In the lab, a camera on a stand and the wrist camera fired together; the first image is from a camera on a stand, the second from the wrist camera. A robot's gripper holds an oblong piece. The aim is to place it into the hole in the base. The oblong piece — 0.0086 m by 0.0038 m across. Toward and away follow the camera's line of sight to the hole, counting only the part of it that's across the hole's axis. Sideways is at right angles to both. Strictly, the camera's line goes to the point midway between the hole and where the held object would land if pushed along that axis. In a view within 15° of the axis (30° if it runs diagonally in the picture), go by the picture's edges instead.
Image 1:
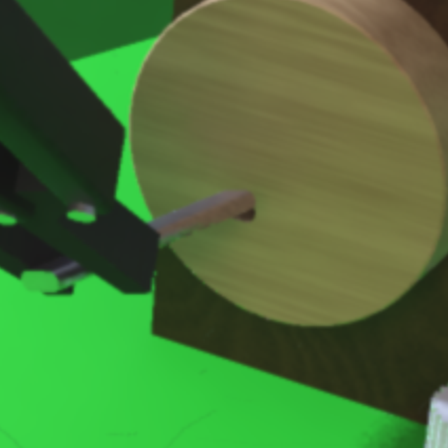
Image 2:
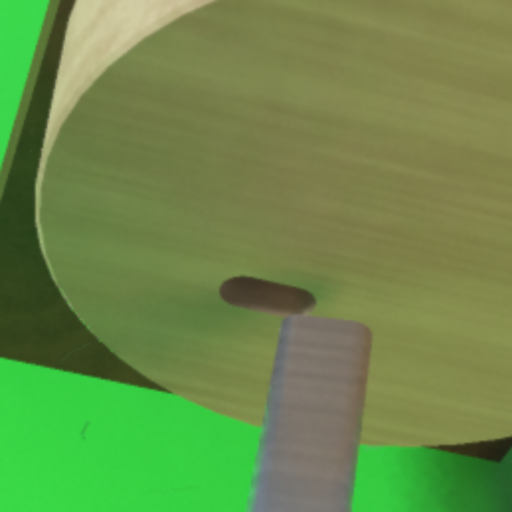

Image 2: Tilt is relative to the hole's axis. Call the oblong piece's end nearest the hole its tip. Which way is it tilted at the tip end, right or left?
right
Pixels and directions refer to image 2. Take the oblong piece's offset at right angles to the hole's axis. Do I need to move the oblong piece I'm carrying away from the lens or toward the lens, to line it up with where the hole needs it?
I need to move it away from the lens.
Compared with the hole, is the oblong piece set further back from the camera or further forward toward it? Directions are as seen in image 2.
Further forward
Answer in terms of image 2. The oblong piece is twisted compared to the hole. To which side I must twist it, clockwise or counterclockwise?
Clockwise
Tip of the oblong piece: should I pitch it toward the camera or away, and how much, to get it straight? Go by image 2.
Toward, 7°
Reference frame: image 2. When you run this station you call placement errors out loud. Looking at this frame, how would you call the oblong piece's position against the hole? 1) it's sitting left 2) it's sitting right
2
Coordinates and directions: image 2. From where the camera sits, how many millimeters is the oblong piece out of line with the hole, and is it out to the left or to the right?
5.7 mm, to the right
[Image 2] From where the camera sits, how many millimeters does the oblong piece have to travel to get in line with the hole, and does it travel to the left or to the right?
5.7 mm, to the left
